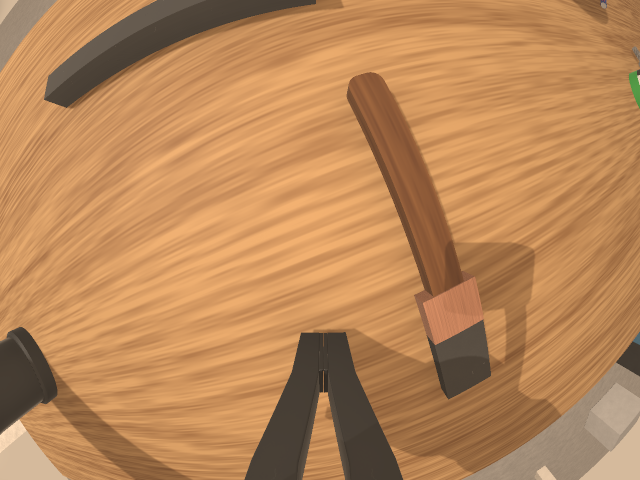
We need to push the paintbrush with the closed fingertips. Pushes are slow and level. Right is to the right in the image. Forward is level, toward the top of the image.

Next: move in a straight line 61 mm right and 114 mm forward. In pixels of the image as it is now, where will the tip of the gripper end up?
(444, 118)

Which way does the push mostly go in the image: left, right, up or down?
up

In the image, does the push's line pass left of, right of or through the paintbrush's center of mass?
Left of it

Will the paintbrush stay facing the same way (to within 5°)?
No.
